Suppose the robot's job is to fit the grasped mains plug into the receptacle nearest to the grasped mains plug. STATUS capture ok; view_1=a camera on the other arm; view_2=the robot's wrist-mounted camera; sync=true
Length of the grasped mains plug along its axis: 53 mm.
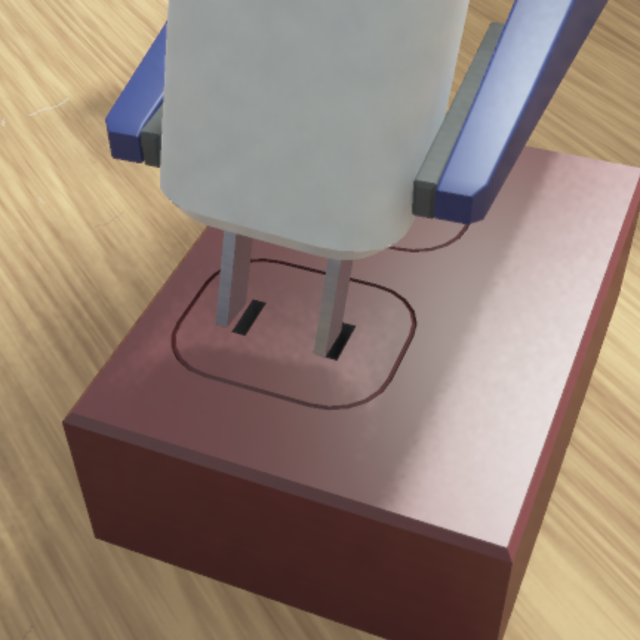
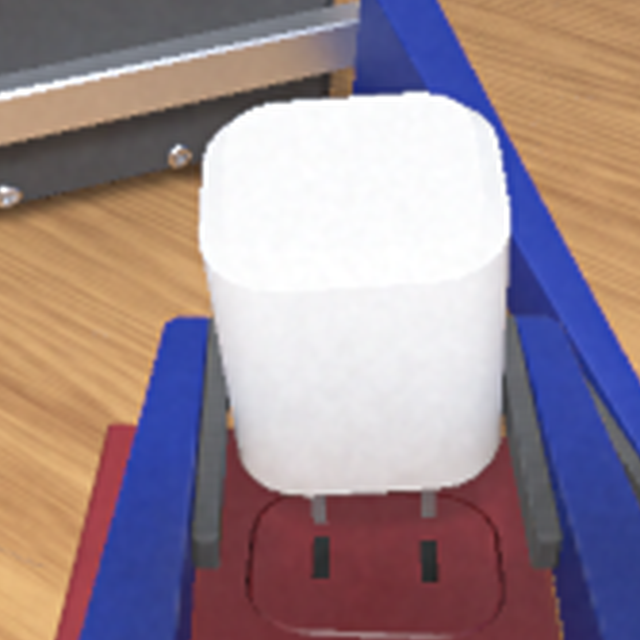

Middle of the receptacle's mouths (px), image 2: (375, 559)
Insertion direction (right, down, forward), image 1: [0.05, 0.67, 0.74]
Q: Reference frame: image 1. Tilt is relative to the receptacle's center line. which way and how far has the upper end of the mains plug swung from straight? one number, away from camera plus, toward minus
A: +10°
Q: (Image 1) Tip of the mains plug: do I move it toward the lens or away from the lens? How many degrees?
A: Away from the lens, 10°
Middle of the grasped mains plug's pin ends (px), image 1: (278, 330)
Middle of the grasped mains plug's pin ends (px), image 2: (373, 499)
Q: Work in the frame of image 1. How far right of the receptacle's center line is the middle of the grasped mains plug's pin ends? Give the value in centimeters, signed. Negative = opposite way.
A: -0.19
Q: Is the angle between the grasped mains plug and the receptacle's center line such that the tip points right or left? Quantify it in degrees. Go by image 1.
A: Left, 9 degrees
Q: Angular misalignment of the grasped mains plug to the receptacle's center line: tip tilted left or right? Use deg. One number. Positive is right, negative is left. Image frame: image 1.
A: -9
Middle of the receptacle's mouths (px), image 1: (293, 329)
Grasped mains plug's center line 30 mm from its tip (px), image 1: (309, 94)
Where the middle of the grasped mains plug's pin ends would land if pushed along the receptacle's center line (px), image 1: (279, 356)
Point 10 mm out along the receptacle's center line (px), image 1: (290, 269)
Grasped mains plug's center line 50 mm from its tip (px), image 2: (352, 192)
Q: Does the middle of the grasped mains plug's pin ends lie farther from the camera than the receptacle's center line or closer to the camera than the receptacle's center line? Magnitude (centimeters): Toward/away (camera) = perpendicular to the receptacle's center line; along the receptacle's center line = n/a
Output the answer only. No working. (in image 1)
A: Closer, 0.50 cm
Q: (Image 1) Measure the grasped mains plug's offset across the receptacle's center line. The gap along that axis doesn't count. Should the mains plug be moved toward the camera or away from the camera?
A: away from the camera
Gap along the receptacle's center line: 0.46 cm
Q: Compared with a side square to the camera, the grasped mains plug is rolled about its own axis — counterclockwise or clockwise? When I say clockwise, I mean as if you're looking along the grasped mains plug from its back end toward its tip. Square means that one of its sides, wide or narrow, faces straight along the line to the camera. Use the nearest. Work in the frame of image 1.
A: Clockwise
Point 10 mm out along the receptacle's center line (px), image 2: (377, 496)
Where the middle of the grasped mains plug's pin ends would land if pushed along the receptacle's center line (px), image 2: (372, 527)
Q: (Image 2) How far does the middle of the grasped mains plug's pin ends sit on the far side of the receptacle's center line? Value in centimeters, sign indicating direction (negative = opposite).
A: 0.53
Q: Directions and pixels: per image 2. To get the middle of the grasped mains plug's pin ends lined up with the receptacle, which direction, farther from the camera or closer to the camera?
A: Closer
